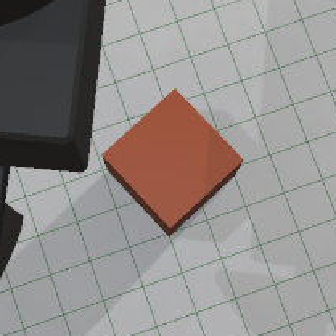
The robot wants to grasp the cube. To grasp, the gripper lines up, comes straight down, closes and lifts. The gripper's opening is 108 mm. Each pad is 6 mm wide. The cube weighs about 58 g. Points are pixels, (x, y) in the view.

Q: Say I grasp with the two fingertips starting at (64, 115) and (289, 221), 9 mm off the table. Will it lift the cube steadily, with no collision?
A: Yes.
